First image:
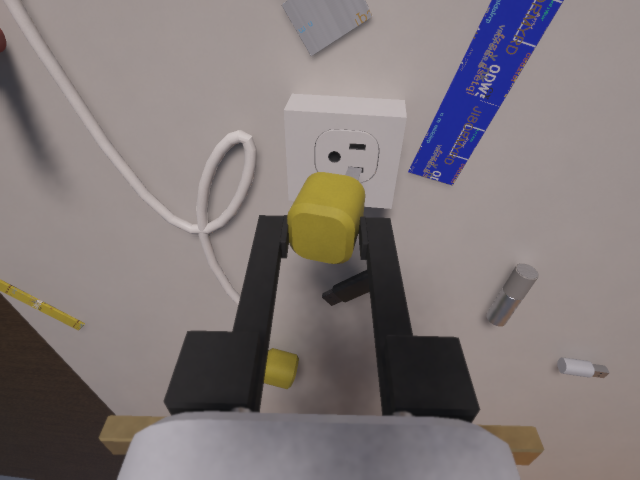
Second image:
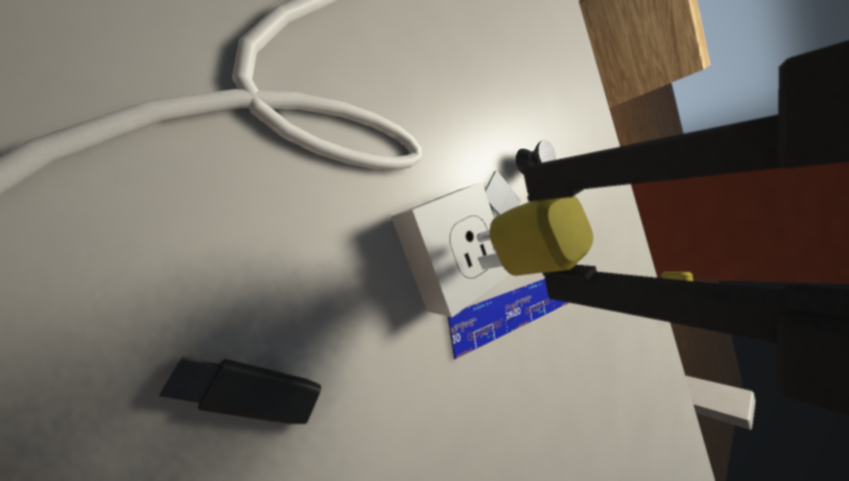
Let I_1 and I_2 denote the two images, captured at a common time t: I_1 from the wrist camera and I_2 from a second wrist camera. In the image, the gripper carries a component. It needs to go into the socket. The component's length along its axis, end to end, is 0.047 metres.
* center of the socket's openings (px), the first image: [346, 157]
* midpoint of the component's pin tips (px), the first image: [343, 178]
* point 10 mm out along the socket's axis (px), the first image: [344, 168]
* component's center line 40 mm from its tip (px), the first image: [322, 229]
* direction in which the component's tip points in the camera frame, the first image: [0.26, -0.63, 0.73]
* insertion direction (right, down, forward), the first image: [0.12, -0.65, 0.75]
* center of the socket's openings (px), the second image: [473, 246]
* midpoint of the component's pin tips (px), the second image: [484, 248]
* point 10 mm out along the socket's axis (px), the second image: [487, 245]
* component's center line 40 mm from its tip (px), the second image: [556, 230]
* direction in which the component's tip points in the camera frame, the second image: [-0.52, 0.20, 0.83]
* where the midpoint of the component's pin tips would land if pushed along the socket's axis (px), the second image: [467, 249]
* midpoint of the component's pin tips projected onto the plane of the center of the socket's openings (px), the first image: [345, 165]

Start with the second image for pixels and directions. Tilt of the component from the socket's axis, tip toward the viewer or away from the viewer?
away

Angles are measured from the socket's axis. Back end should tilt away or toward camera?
away

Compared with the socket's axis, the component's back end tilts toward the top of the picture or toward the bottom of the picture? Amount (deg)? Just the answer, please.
up, 8 degrees

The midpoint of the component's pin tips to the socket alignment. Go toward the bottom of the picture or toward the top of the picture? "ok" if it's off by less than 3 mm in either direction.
ok

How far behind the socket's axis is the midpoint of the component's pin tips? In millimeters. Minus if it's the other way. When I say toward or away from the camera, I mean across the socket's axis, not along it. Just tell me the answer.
-4.3
